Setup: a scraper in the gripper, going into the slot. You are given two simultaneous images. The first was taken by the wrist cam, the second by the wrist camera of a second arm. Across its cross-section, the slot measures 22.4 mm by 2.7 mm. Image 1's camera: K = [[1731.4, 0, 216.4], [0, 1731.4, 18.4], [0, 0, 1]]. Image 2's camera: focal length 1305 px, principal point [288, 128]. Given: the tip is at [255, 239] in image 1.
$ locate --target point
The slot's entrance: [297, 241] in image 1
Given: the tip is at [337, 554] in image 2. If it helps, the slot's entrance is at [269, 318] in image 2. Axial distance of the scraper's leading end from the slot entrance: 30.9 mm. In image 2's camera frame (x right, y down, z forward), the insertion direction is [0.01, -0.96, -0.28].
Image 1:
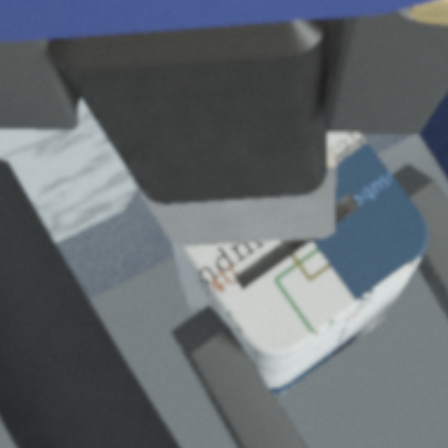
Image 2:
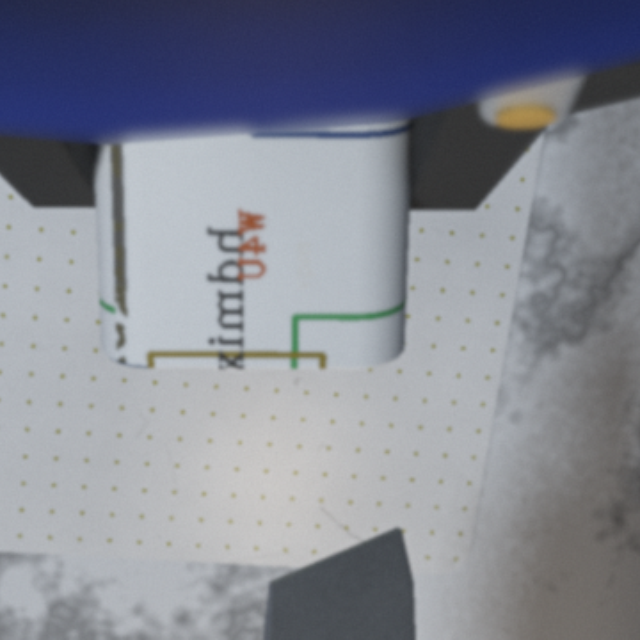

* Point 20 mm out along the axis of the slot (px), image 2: [268, 473]
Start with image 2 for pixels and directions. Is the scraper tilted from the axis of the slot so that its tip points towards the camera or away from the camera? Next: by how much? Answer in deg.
0°
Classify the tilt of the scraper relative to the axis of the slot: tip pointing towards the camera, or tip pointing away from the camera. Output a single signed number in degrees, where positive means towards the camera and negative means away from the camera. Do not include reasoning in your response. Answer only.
0
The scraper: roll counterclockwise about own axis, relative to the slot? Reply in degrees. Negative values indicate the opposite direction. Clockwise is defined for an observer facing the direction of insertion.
-32
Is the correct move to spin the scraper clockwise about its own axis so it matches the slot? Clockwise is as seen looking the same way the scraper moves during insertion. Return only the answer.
No
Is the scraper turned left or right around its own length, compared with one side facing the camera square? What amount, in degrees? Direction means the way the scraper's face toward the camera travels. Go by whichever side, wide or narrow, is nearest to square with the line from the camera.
Right, 32°
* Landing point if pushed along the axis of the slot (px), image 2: [342, 319]
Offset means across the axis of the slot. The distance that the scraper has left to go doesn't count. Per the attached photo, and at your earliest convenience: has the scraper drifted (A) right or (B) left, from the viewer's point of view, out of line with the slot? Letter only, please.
A
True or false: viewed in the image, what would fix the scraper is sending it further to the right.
False
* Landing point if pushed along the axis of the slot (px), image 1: [253, 273]
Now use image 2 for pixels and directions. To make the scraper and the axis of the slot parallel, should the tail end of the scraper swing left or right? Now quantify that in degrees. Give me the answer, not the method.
Left, 4°
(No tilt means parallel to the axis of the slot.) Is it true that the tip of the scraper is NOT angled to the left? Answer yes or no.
no
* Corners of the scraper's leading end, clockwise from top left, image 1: [185, 240], [324, 231], [324, 237], [186, 246]
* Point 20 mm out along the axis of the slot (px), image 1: [301, 217]
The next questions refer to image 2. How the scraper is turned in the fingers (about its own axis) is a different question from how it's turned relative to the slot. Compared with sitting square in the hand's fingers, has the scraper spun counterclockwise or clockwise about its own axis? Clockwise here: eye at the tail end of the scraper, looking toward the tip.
Counterclockwise
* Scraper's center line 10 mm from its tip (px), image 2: [341, 625]
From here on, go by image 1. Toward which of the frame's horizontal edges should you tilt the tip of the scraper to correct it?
Toward the bottom edge
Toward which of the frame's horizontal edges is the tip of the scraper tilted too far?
Toward the top edge
